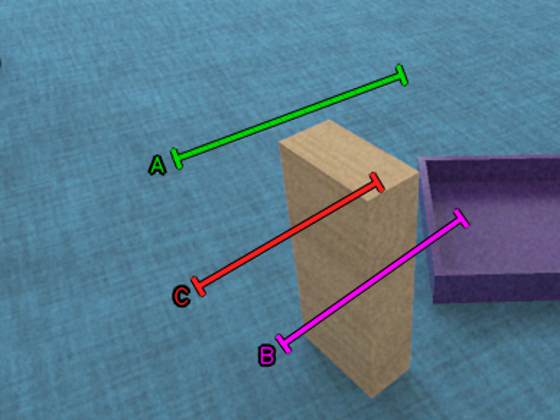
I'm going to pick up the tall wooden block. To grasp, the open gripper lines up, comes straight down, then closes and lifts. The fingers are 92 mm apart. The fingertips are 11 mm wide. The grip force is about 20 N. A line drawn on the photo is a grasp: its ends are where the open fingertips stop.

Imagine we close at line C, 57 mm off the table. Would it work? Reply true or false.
true
